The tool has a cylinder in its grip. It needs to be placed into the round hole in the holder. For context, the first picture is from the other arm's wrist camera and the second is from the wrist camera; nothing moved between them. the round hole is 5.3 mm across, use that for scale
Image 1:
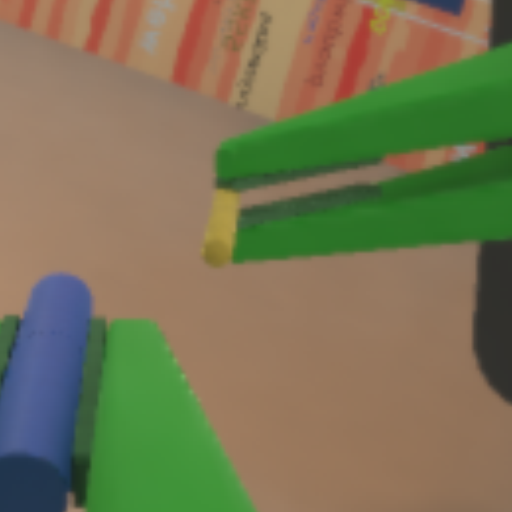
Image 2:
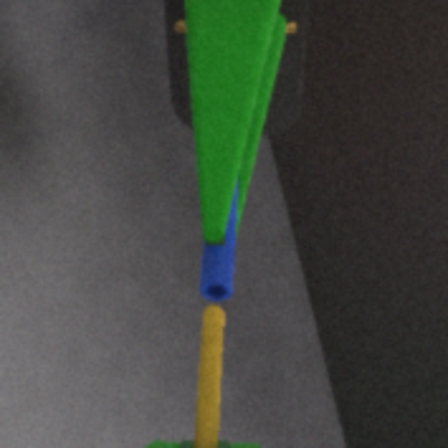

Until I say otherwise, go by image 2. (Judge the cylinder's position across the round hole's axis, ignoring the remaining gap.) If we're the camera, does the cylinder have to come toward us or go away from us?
away from us

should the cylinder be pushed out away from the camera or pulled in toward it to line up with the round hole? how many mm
pushed out away from the camera, 21.1 mm

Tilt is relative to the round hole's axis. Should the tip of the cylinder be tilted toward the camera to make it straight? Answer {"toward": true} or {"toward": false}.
{"toward": true}

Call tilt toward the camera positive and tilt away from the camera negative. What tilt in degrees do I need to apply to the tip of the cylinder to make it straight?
+6°

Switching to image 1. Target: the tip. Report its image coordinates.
[216, 256]

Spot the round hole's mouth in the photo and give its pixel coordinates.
[61, 303]

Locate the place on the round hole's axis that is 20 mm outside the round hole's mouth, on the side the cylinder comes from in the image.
[69, 264]

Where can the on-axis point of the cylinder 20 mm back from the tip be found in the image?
[222, 224]

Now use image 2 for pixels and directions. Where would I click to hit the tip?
[213, 308]

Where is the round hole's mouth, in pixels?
[215, 292]

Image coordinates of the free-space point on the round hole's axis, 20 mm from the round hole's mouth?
[211, 360]

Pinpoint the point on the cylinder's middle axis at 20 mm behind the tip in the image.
[209, 383]

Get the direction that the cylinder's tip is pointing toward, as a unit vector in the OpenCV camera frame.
[-0.02, -0.77, 0.63]

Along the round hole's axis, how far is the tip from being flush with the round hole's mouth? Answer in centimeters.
2.01 cm

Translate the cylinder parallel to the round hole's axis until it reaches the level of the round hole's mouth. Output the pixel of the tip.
[218, 236]

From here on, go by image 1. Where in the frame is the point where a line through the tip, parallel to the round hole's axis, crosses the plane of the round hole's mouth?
[224, 294]
